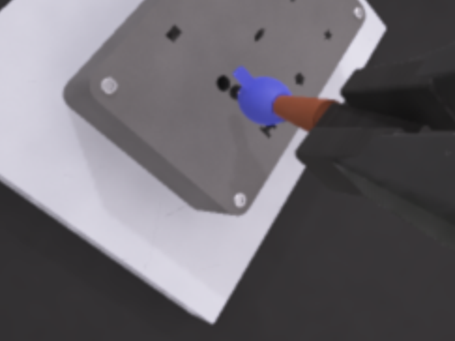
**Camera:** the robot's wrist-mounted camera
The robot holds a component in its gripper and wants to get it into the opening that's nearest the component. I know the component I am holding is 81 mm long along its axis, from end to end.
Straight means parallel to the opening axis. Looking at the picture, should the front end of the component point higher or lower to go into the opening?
lower

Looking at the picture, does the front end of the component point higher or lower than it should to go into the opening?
higher

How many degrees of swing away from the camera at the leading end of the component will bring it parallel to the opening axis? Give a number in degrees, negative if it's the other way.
-5.4

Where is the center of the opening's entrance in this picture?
[223, 83]

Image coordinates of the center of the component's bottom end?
[235, 92]

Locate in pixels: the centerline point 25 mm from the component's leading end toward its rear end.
[277, 104]

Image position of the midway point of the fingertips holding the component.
[343, 128]

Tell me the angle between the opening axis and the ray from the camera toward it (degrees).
31.9°

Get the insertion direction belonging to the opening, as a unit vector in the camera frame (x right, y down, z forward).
[-0.64, 0.08, 0.77]

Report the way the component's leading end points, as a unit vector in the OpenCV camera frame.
[-0.59, -0.17, 0.79]

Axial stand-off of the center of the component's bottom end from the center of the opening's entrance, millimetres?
6.3 mm

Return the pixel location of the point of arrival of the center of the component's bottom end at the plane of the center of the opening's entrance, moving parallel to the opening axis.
[225, 93]

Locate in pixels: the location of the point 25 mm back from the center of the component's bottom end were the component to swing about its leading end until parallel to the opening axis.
[281, 83]
